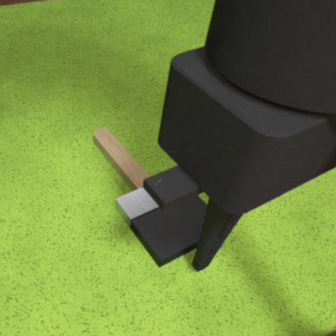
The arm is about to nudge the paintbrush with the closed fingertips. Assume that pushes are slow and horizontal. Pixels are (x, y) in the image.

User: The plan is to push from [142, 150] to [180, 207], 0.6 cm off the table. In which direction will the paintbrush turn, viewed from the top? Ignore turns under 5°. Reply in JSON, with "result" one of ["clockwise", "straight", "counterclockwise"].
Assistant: {"result": "clockwise"}
